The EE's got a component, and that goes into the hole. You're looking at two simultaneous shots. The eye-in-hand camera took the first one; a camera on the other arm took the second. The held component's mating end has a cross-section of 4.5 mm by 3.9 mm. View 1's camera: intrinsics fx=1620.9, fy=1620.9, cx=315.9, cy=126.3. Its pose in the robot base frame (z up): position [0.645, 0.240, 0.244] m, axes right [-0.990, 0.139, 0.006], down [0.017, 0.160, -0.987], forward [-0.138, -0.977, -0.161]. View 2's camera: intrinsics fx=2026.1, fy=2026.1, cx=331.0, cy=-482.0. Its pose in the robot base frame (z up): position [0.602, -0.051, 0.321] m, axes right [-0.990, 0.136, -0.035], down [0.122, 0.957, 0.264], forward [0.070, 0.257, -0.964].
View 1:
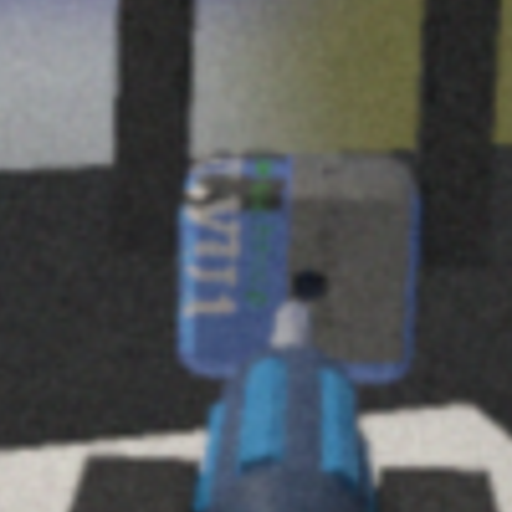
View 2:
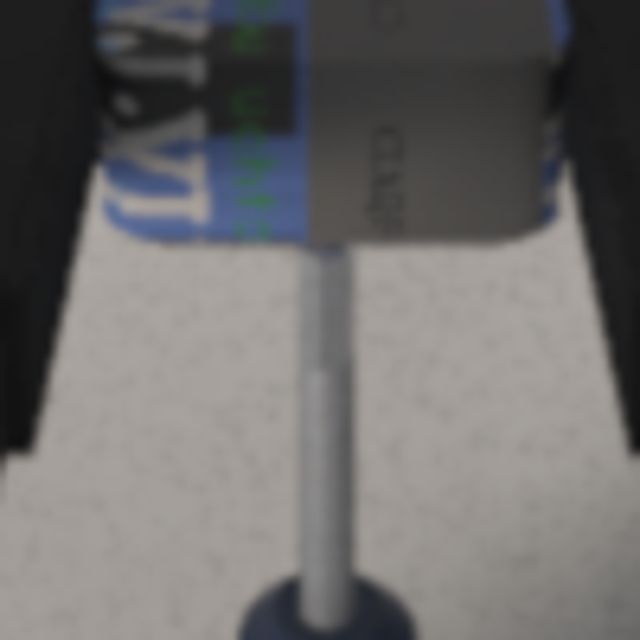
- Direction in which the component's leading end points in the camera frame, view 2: [0.00, -0.97, -0.26]
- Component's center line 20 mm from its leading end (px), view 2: (327, 462)
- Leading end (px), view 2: (327, 240)
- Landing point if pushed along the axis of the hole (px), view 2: (326, 127)

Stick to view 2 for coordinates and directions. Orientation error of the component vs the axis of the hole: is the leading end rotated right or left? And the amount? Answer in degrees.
0°
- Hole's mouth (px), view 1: (308, 286)
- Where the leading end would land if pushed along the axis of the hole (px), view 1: (295, 292)
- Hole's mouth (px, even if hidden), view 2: (350, 135)
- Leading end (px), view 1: (294, 317)
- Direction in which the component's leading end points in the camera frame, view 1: [0.00, -0.15, 0.99]

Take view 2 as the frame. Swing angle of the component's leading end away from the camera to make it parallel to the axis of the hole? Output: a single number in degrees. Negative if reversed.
-3
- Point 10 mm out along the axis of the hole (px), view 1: (308, 310)

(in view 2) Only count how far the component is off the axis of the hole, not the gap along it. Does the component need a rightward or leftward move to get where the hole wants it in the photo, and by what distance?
Rightward, 1.8 mm
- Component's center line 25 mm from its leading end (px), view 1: (291, 377)

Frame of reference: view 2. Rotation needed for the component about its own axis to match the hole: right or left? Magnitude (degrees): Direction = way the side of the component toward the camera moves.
Can't tell exactly from this view: somewhere between 2° right and 39° right. I'd look again from closer, or from another side.
